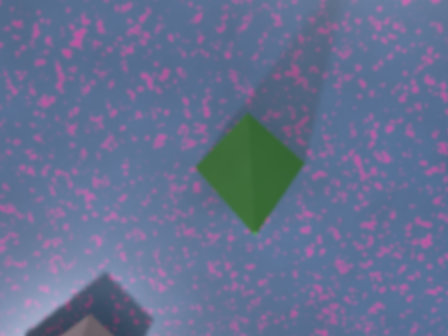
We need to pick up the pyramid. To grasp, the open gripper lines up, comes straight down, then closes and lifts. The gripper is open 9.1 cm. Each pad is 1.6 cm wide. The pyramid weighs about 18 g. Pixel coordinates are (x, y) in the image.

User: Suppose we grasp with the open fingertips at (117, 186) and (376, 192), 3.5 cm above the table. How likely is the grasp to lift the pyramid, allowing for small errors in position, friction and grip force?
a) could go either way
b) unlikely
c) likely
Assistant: c
